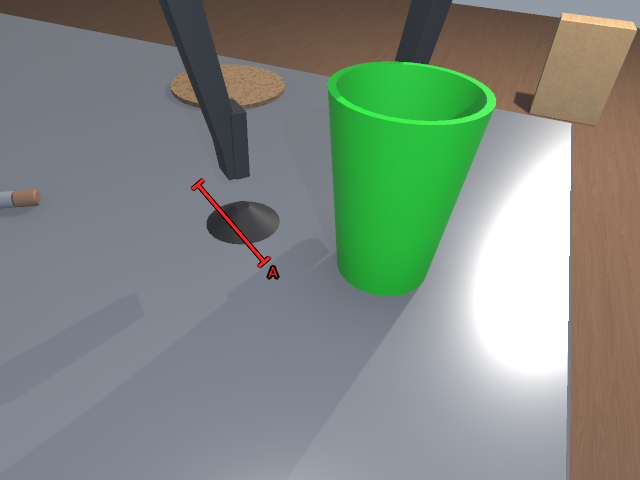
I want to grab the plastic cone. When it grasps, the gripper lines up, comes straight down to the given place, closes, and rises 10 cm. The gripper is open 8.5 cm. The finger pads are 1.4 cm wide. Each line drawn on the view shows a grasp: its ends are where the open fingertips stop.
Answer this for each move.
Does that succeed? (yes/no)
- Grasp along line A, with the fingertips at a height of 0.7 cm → no
